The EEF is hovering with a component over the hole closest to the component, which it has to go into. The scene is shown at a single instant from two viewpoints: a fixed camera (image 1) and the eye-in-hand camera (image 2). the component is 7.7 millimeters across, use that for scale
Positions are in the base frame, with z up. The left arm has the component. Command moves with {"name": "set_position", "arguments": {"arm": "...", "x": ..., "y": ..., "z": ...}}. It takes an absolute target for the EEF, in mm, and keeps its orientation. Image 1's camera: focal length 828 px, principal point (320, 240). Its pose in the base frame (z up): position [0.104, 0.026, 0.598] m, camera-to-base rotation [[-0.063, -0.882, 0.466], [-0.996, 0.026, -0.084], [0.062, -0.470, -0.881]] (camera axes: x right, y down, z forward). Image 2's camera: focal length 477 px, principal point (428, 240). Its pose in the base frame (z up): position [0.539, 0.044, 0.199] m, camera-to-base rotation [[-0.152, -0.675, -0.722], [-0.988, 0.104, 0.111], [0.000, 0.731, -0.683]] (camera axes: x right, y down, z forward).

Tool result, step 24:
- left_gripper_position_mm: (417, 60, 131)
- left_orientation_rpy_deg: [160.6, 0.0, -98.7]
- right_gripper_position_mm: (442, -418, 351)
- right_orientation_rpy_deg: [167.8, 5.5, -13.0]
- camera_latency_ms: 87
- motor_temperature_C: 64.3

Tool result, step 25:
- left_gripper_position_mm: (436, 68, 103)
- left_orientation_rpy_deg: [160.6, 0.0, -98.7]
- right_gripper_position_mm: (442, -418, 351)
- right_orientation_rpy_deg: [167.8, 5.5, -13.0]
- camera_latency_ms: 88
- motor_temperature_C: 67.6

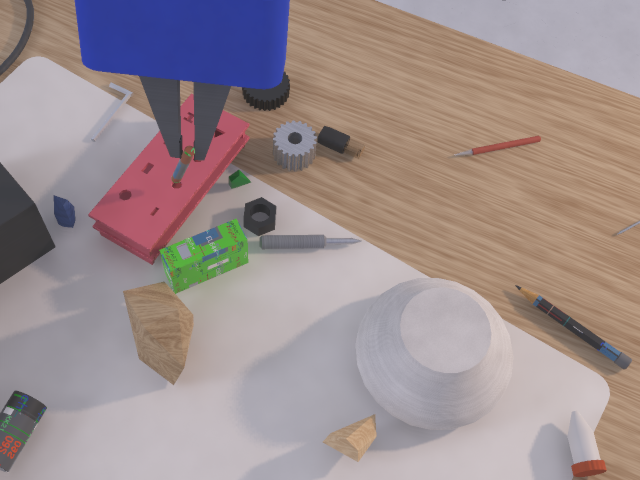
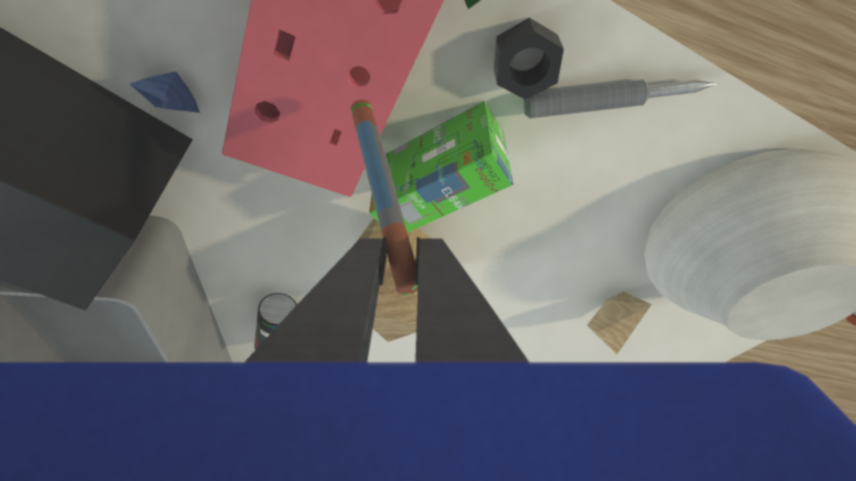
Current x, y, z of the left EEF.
(436, 68, 103)

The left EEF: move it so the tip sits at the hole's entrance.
{"name": "set_position", "arguments": {"arm": "left", "x": 440, "y": 69, "z": 89}}
